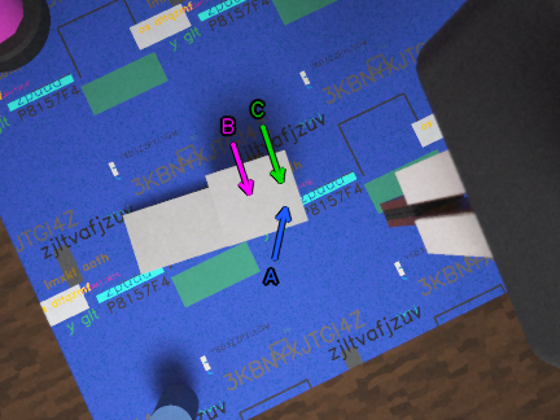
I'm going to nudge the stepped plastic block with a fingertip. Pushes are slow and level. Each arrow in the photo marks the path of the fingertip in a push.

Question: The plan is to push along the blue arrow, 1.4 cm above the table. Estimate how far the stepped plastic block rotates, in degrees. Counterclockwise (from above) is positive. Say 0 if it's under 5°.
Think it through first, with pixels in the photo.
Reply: The push goes from (274, 258) to (285, 209).
In the photo, it goes mostly up.
The center of mass is at (240, 207).
The push's line passes right of the center of mass.
Pushing up, right of the center of mass, turns it counterclockwise.
Answer: 24
